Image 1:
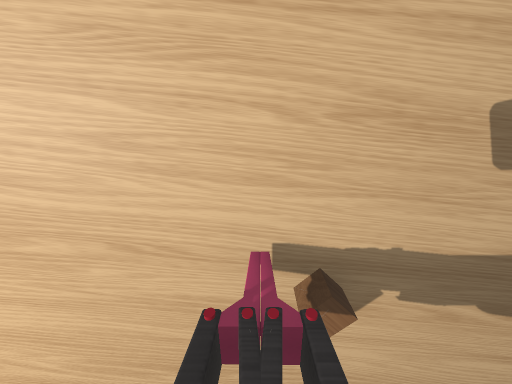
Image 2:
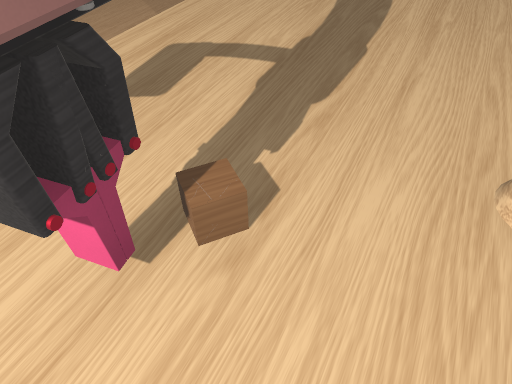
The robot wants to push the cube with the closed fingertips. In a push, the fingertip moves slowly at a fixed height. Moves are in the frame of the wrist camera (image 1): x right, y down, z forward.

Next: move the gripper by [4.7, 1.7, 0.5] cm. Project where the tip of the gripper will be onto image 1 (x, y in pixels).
[331, 289]

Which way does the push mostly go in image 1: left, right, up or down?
right

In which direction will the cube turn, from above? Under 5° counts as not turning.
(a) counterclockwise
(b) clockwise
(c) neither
b

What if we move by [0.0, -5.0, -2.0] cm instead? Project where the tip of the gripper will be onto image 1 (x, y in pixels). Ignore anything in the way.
[260, 185]

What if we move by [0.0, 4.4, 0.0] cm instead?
[260, 335]
